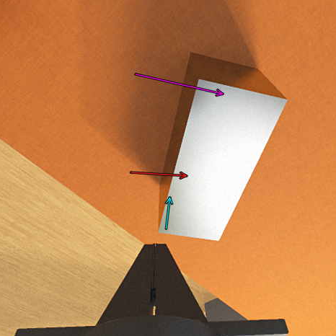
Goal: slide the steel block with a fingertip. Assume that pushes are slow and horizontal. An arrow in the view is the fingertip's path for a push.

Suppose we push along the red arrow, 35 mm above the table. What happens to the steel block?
It slides, and turns counterclockwise by about 25° (seen from above).
